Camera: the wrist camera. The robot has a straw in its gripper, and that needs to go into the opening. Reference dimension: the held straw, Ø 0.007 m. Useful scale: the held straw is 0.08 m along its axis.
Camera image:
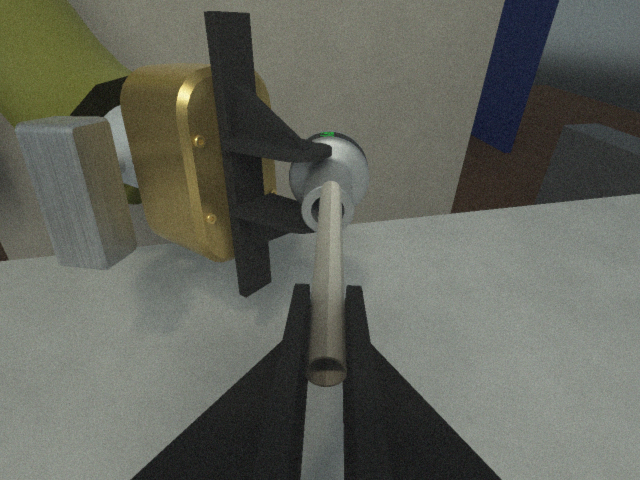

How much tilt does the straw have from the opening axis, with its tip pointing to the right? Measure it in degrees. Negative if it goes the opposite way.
0
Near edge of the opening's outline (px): (328, 195)
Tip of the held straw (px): (330, 190)
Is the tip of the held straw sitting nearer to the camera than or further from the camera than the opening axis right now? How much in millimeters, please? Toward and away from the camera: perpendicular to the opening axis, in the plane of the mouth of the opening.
7.6 mm nearer
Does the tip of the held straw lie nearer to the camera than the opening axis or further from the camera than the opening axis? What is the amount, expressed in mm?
7.6 mm nearer
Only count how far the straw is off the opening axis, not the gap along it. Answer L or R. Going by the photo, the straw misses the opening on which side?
R
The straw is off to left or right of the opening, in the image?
Right
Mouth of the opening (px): (327, 211)
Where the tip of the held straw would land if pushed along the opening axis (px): (330, 190)
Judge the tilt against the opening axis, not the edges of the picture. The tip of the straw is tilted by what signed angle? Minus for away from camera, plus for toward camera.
+2°
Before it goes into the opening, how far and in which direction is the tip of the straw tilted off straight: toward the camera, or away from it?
2° toward the camera
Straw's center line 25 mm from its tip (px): (330, 223)
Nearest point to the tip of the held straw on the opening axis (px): (327, 211)
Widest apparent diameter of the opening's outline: 33 px
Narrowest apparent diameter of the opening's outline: 31 px
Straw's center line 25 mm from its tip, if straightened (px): (330, 221)
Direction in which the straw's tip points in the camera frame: [0.04, -0.48, 0.88]
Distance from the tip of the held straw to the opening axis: 7.7 mm
